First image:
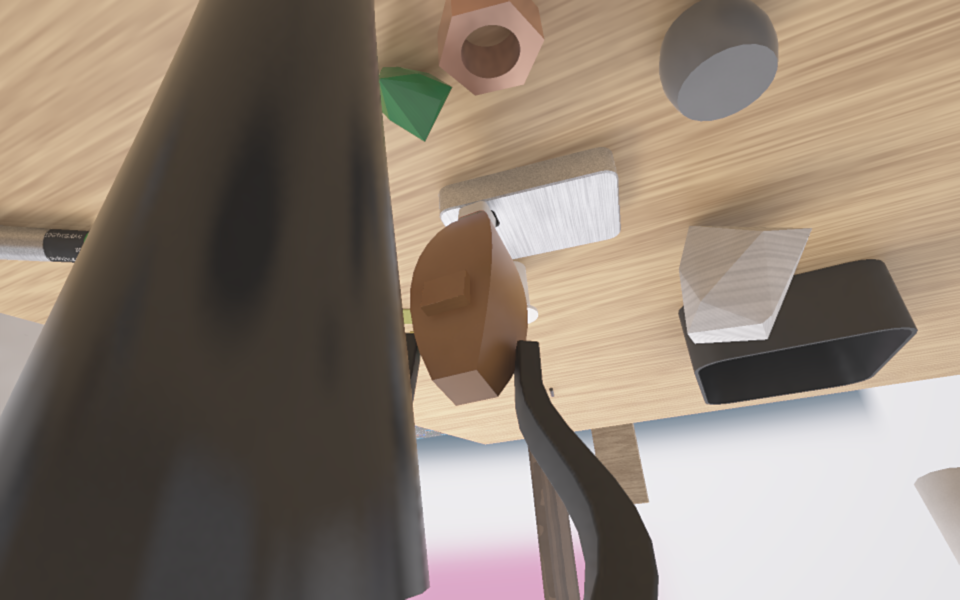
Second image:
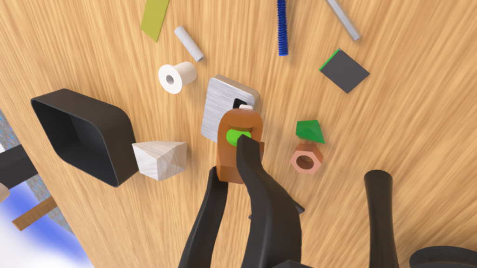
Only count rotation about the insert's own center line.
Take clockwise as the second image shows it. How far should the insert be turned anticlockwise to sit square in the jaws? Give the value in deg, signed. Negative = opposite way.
-28.3
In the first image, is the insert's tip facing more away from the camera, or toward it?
Away
